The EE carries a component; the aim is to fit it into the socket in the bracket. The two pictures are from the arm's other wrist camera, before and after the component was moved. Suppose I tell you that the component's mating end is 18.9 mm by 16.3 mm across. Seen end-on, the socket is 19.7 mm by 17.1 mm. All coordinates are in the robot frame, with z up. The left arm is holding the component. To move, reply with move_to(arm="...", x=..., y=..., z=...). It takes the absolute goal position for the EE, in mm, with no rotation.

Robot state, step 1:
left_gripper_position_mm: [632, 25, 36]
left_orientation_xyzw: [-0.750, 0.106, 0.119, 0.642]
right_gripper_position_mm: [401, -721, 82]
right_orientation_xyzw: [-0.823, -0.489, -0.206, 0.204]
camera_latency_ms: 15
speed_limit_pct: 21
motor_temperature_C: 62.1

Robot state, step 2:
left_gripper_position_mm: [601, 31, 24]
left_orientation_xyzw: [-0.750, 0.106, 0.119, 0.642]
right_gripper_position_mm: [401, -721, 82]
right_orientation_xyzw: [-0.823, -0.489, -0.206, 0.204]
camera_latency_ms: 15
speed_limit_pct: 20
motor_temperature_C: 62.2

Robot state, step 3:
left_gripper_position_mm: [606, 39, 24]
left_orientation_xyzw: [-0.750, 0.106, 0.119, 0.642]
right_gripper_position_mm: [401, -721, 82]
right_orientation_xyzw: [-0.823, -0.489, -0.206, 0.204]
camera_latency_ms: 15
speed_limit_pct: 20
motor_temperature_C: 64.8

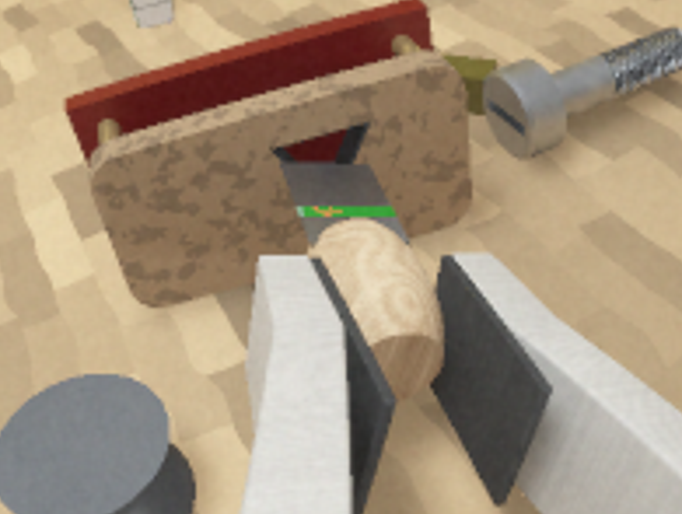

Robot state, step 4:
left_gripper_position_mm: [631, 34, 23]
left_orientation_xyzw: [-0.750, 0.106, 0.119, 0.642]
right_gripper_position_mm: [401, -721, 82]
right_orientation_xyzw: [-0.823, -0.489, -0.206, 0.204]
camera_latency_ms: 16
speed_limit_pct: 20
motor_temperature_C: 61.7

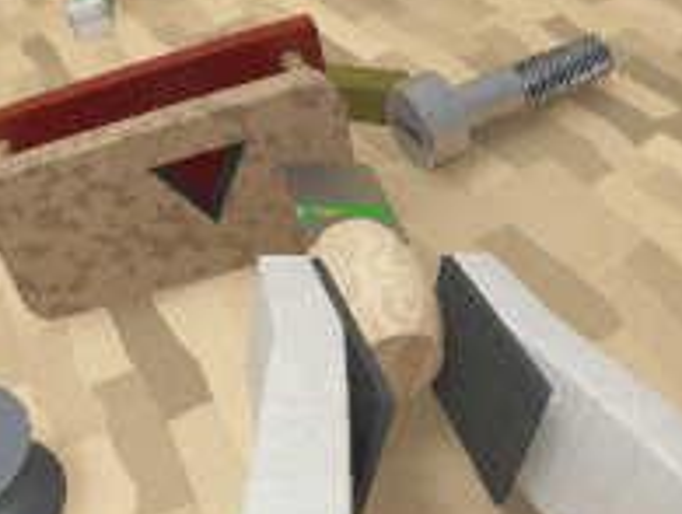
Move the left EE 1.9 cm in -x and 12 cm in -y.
move_to(arm="left", x=612, y=-86, z=23)
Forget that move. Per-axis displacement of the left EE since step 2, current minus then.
[30, 3, -1]
